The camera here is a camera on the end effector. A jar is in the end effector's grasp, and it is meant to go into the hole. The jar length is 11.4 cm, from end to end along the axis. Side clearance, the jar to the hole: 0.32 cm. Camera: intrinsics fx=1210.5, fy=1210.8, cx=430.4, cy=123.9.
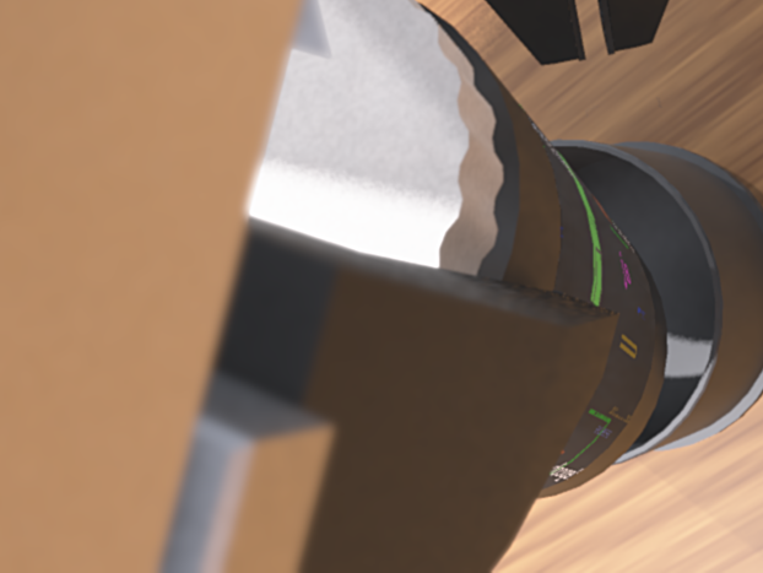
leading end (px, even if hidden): [518, 344]
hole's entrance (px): [562, 302]
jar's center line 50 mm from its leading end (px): [429, 290]
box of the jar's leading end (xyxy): [389, 209, 657, 488]
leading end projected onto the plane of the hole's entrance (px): [558, 337]
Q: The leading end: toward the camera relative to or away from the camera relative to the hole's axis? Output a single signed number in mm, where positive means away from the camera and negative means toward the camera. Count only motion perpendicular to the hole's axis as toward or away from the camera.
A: 2.1
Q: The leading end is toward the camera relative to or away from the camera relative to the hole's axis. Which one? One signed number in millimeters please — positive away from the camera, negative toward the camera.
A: 2.1
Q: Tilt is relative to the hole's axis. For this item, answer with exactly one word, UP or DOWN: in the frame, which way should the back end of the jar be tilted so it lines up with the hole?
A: DOWN
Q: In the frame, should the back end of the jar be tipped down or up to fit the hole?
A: down
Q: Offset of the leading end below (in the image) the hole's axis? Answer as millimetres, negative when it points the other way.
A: 6.9
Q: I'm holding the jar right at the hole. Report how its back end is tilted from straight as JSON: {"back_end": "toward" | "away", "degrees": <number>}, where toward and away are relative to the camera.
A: {"back_end": "toward", "degrees": 13}
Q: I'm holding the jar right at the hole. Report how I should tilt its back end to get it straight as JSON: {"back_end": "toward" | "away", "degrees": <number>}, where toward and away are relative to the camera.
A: {"back_end": "away", "degrees": 13}
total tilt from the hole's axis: 18°
